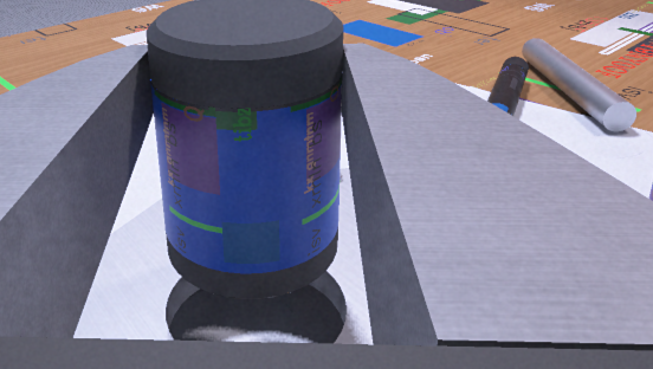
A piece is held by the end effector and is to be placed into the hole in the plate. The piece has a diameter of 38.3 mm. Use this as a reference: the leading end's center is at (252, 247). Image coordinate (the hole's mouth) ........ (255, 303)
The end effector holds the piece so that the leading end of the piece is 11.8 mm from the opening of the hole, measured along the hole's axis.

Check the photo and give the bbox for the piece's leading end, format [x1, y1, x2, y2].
[177, 204, 328, 299]

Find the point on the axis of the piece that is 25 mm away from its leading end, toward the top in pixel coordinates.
(249, 149)

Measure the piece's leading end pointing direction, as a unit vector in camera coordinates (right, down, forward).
[0.03, 0.92, 0.38]

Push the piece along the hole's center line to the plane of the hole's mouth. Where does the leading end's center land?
(254, 288)

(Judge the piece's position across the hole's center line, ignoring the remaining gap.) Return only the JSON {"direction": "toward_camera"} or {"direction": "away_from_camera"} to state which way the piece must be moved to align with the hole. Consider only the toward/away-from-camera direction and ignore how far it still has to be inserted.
{"direction": "toward_camera"}

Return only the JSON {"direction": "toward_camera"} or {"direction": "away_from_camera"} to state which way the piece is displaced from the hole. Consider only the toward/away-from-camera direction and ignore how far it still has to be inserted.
{"direction": "away_from_camera"}

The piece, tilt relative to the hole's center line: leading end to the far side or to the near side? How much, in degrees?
0°

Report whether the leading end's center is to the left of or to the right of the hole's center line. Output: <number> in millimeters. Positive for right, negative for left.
0

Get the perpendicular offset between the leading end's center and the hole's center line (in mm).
5

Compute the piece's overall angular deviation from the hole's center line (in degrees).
1
